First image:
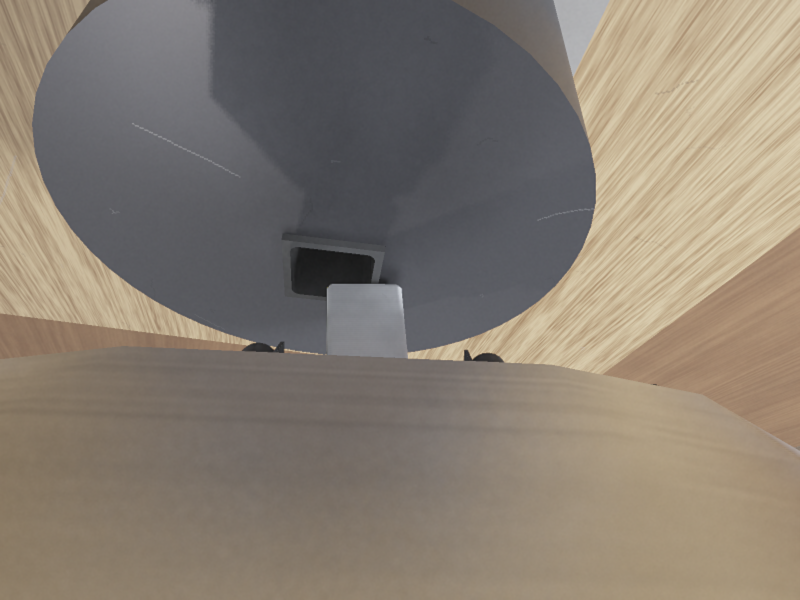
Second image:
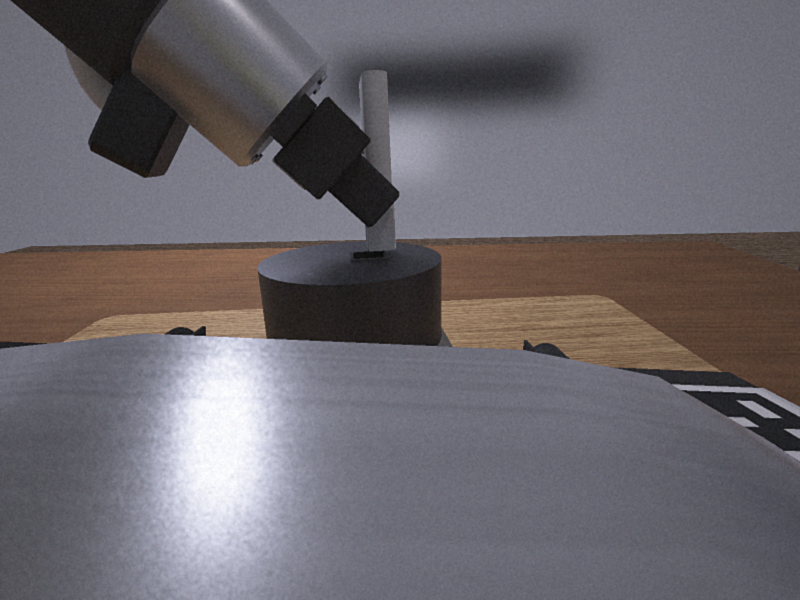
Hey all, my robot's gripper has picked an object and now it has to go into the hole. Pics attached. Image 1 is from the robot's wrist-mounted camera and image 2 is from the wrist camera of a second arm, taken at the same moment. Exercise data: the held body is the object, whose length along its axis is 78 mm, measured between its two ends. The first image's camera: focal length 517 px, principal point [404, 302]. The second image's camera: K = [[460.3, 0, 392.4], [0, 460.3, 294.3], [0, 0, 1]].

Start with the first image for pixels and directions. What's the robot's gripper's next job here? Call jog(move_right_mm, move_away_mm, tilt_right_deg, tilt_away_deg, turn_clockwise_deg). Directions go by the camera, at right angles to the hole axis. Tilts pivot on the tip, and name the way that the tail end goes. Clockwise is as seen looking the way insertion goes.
jog(-6.2, -6.6, -6, 0, 1)

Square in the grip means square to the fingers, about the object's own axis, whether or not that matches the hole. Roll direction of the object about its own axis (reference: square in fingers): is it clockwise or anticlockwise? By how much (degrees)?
clockwise, 5.5°

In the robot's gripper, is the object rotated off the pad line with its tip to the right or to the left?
left
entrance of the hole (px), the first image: [331, 275]
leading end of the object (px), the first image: [362, 302]
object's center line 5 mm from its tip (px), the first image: [363, 325]
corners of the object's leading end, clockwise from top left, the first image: [328, 283], [399, 284], [391, 319], [327, 319]
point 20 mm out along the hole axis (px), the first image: [318, 376]
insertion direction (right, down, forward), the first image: [0.02, -0.84, 0.54]
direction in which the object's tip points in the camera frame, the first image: [-0.09, -0.85, 0.52]
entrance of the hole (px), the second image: [368, 254]
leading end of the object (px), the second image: [380, 249]
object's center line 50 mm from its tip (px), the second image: [375, 143]
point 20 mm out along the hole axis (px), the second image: [366, 212]
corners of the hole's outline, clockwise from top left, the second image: [352, 252], [382, 250], [384, 257], [353, 259]
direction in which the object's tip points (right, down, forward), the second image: [0.04, 0.98, 0.20]
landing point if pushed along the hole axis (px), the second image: [381, 251]
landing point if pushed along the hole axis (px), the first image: [362, 298]

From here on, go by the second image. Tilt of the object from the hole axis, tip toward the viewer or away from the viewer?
toward

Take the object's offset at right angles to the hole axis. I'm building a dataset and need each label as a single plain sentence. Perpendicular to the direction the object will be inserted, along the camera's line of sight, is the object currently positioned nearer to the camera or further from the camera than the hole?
It is positioned further from the camera.

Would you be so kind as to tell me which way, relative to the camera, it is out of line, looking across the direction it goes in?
Away from the camera
